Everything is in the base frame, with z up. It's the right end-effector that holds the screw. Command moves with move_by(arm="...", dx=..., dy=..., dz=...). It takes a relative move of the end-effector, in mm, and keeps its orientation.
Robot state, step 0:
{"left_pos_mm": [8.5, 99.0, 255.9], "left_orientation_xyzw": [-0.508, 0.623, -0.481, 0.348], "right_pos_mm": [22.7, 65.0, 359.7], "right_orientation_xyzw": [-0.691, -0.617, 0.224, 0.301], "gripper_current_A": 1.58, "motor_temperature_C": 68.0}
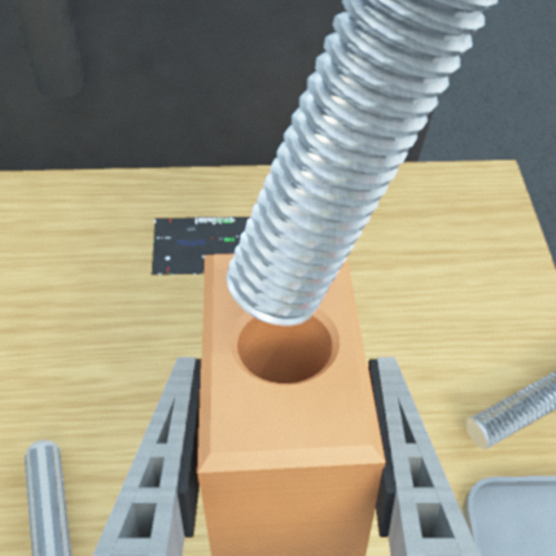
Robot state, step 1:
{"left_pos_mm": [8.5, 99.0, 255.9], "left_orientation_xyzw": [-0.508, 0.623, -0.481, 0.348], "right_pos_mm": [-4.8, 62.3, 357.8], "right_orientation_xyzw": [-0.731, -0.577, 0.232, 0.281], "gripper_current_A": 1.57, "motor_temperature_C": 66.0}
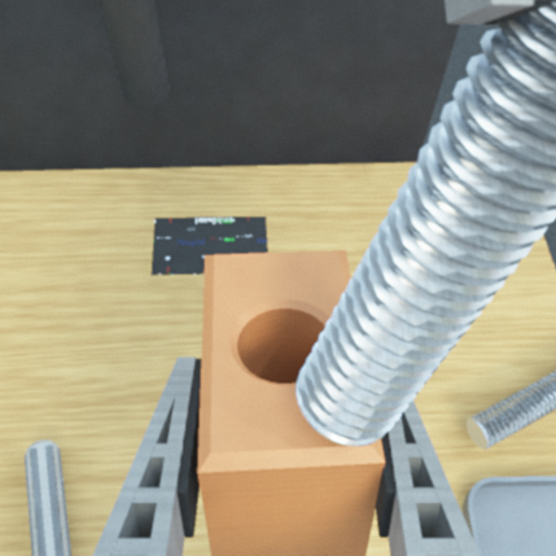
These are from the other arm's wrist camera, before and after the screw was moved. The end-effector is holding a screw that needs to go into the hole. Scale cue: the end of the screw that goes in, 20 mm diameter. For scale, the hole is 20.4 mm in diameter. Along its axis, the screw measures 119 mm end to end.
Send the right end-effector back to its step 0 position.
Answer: move_by(arm="right", dx=27.5, dy=2.7, dz=1.9)
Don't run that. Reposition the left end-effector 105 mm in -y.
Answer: move_by(arm="left", dx=0.0, dy=-105.0, dz=0.0)
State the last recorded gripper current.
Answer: 1.57 A
